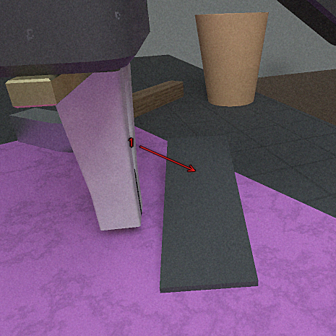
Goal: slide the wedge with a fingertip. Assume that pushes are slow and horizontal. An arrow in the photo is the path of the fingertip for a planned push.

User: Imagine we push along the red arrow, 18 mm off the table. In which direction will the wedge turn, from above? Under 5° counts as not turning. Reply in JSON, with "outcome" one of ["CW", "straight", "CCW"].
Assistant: {"outcome": "CW"}
